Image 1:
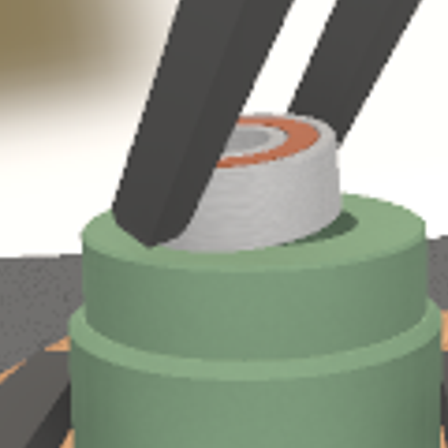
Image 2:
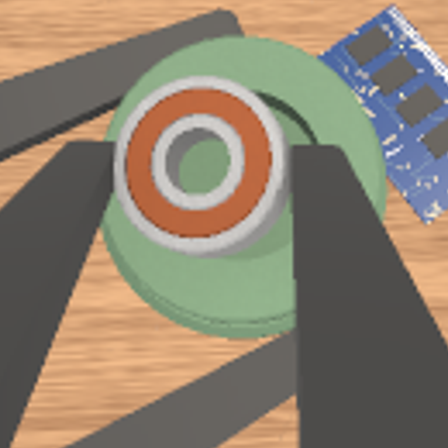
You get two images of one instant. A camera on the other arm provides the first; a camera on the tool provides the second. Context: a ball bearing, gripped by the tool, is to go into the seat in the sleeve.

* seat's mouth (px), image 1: (256, 221)
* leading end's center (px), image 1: (238, 213)
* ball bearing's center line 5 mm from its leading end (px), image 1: (233, 162)
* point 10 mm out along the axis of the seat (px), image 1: (255, 119)
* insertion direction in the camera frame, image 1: [0.00, 0.99, 0.17]
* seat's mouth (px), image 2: (239, 172)
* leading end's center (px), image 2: (210, 171)
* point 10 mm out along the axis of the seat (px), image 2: (237, 158)
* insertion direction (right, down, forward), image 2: [-0.01, 0.35, 0.94]
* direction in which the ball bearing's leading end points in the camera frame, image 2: [0.14, 0.35, 0.92]
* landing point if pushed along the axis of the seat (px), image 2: (210, 173)
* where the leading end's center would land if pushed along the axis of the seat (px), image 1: (239, 229)
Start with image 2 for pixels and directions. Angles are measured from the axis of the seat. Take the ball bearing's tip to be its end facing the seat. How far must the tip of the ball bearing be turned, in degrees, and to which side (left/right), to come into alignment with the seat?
8 degrees, left
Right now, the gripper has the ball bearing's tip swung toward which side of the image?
Right
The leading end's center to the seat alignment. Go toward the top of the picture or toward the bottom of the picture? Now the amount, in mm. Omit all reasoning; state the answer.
up, 0.1 mm
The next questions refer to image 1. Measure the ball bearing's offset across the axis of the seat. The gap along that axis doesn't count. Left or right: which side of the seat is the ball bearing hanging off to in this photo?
left
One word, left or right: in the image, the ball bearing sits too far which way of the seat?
left
